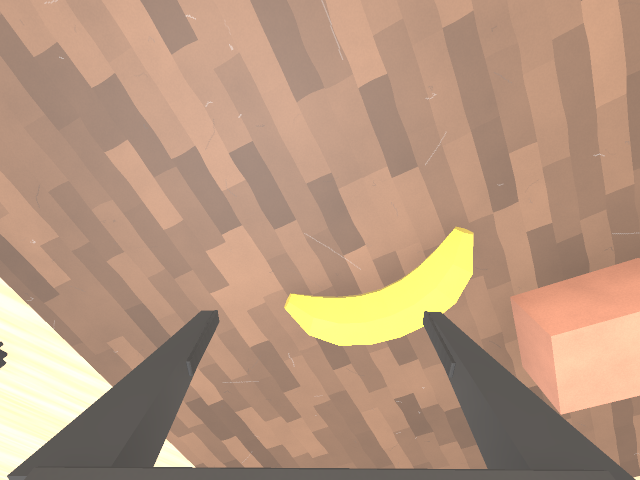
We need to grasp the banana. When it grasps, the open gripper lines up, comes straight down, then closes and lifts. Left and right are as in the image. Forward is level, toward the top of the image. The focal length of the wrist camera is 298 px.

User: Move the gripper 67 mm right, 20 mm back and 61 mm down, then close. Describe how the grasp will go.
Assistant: It's held firmly, and lifts cleanly.
